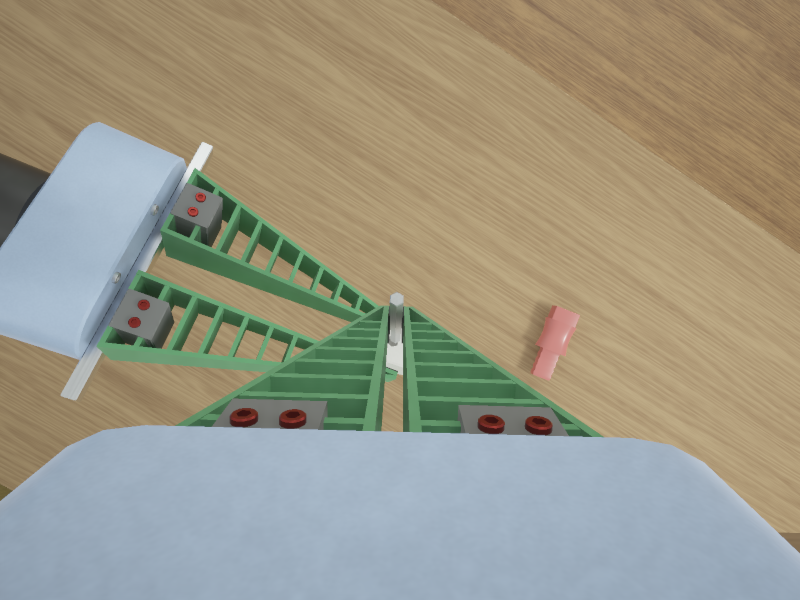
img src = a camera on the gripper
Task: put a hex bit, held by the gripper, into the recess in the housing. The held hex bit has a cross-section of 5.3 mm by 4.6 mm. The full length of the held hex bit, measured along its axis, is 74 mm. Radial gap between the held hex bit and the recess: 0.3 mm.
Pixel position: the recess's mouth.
(393, 341)

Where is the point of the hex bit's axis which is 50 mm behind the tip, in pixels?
(396, 315)

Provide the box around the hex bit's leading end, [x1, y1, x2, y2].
[390, 332, 400, 343]

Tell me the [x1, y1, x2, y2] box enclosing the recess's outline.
[387, 335, 398, 346]

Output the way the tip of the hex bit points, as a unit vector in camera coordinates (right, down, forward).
[-0.04, 0.25, 0.97]

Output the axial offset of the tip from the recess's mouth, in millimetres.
5.7 mm

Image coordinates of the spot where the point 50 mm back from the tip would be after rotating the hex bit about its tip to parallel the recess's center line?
(420, 304)

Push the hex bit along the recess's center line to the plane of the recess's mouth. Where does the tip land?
(393, 341)

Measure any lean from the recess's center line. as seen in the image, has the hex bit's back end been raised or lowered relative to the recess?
it's been lowered.

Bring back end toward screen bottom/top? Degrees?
Toward screen top, 5.3°

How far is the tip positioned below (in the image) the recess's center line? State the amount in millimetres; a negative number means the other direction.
0.0

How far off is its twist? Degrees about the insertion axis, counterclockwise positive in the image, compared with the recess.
+14.8

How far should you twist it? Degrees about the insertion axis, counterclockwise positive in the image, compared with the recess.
-14.8

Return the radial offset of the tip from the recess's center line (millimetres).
0.0 mm
